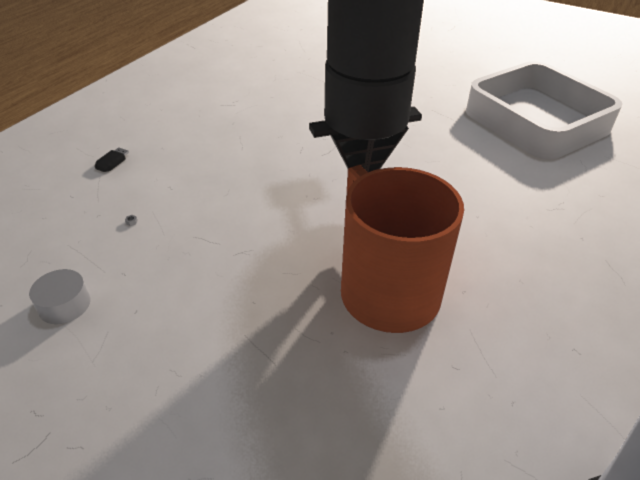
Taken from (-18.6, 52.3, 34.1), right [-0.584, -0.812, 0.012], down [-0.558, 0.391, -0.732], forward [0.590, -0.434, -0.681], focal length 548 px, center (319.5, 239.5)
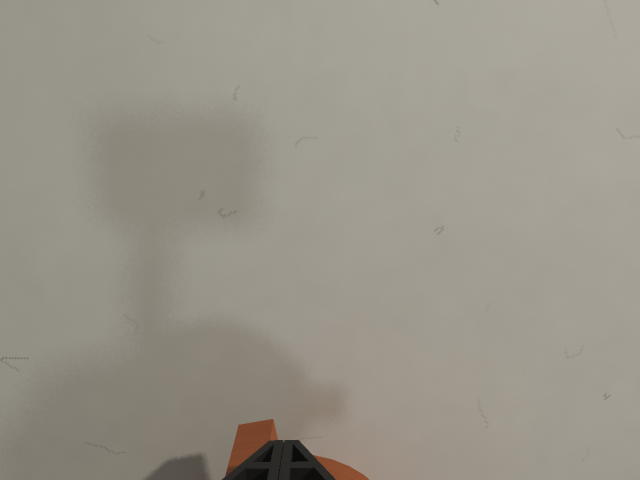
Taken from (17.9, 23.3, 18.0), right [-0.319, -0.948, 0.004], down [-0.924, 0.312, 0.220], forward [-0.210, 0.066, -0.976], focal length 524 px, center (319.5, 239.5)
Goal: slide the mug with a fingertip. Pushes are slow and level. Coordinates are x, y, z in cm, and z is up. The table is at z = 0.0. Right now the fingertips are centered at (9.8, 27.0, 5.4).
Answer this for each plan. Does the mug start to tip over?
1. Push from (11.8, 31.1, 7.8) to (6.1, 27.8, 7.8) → No
